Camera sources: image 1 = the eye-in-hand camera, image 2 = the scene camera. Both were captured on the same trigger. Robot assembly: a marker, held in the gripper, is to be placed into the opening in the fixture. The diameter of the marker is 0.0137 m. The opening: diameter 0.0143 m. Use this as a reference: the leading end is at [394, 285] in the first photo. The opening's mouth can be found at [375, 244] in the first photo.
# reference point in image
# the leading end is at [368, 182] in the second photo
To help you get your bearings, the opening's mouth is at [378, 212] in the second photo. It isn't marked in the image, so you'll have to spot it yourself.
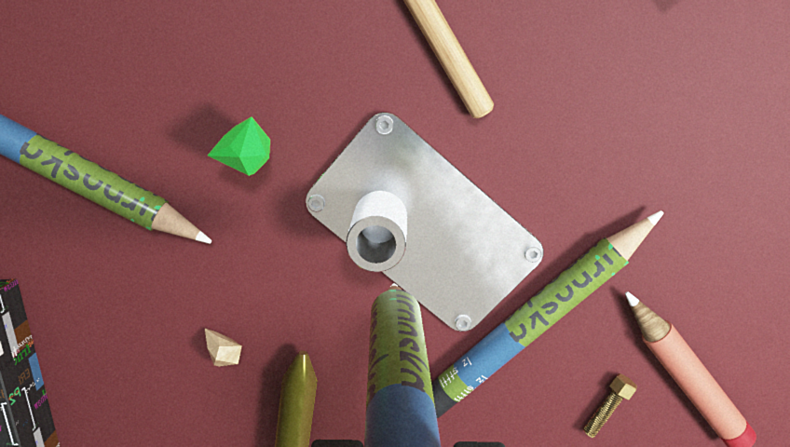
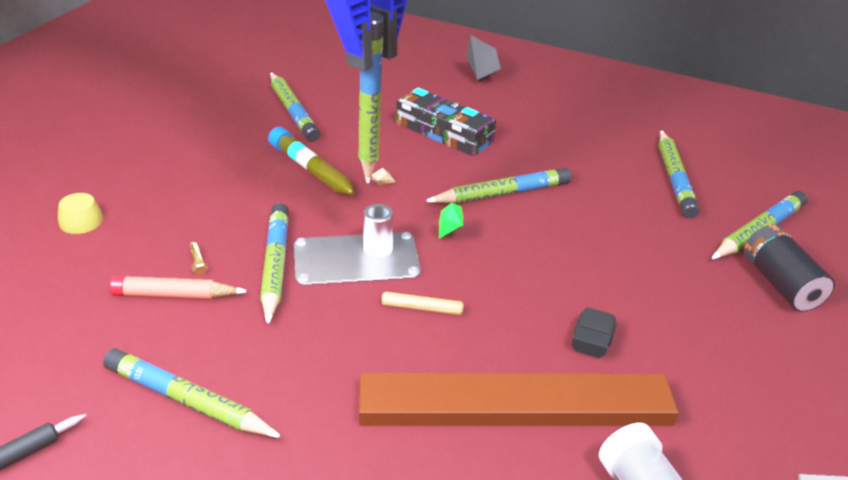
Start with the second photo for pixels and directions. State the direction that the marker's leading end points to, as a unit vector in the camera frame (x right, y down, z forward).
[-0.07, 0.74, 0.67]
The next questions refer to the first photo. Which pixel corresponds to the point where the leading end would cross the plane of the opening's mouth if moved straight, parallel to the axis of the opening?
[396, 254]
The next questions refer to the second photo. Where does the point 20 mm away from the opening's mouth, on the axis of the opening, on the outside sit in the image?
[378, 189]
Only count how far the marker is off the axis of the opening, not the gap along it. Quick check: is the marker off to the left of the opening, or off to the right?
It's off to the left.
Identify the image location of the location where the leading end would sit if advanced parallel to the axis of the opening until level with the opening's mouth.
[368, 214]
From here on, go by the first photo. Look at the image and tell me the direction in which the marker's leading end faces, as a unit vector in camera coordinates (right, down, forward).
[-0.02, -0.24, 0.97]
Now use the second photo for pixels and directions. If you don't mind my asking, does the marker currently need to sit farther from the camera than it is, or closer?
farther
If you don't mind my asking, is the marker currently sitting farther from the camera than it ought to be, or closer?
closer
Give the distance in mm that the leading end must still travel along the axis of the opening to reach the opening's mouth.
27.9 mm
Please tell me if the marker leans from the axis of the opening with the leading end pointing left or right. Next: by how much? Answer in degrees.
Left, 1.3 deg
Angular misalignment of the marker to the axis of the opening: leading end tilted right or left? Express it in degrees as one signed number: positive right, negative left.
-1.3
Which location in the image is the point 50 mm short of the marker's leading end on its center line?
[369, 123]
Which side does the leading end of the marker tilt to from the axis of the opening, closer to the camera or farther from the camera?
Farther
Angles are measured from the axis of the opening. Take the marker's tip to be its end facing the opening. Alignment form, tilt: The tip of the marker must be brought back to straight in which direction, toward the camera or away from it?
The tip must be brought back 4.7° toward the camera.
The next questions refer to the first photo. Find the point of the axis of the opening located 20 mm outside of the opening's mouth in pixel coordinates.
[372, 265]
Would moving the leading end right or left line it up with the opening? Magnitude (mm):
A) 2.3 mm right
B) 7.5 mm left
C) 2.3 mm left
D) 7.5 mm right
B
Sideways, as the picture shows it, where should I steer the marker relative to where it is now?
Further left
